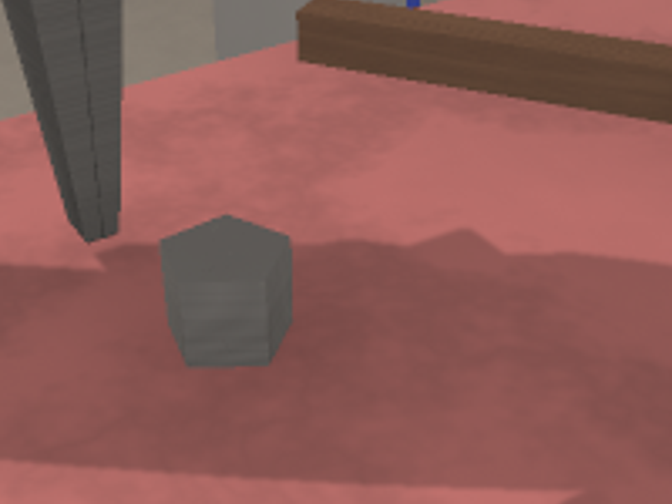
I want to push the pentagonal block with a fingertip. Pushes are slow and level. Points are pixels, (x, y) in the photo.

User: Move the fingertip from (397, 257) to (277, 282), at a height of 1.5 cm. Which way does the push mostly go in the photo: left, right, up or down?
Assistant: left

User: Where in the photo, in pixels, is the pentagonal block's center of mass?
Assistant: (227, 293)

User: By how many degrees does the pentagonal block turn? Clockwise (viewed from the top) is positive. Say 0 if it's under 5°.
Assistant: 0
